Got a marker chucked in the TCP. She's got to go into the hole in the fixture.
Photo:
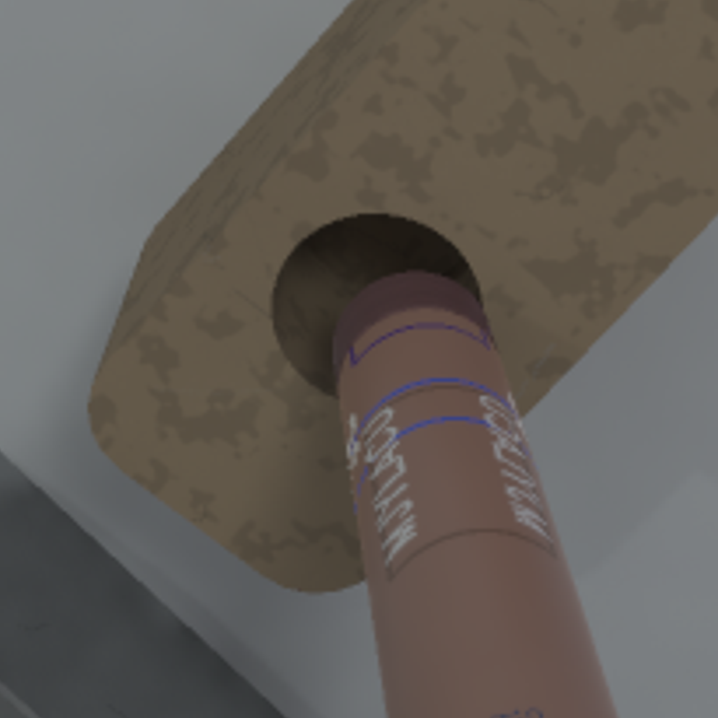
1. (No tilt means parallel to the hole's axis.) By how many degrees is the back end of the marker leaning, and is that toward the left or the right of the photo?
8°, toward the right.

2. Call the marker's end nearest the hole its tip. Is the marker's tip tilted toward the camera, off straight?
No.

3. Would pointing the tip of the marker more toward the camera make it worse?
No

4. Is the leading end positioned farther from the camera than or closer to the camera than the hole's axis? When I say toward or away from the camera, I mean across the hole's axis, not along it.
farther

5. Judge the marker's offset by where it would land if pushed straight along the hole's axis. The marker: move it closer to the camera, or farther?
Closer

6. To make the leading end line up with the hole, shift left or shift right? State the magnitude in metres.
left, 0.0039 m

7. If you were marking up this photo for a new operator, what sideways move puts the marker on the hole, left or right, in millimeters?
Left, 3.9 mm
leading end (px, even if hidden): [411, 342]
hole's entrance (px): [376, 311]
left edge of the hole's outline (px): [271, 302]
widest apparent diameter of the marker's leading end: 141 px
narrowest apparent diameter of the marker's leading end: 128 px
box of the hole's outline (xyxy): [271, 213, 482, 406]
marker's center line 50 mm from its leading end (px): [474, 607]
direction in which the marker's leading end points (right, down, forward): [-0.10, -0.22, 0.97]
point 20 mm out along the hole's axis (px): [367, 405]
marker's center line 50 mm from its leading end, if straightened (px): [392, 627]
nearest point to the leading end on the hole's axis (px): [376, 316]
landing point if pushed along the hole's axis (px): [411, 337]
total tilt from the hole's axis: 8°
